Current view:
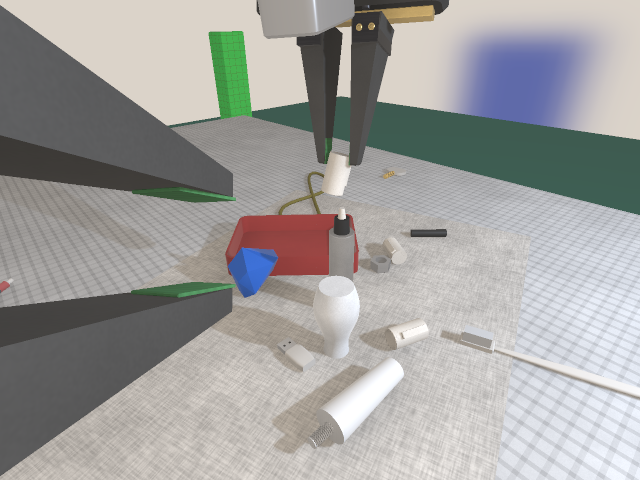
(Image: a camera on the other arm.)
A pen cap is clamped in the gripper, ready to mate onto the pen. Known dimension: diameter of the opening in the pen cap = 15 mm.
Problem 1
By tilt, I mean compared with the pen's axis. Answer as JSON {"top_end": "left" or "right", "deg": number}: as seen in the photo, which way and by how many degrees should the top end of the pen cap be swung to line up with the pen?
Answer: {"top_end": "left", "deg": 14}

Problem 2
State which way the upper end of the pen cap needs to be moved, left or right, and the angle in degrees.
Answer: Left, 14 degrees

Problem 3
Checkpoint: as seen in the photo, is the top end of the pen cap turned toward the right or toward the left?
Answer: right

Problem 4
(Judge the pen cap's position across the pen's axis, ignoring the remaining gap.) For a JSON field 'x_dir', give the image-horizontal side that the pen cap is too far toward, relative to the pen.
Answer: left

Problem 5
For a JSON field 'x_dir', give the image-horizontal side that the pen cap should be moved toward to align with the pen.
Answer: right

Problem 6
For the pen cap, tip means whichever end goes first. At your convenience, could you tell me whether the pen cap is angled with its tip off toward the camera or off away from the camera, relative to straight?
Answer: Toward

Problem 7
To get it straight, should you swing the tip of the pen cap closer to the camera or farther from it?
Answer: farther

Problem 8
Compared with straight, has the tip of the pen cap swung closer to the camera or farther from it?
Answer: closer

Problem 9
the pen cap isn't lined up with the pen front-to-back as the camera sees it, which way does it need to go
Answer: forward, toward the camera

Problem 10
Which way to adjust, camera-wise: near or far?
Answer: Near.
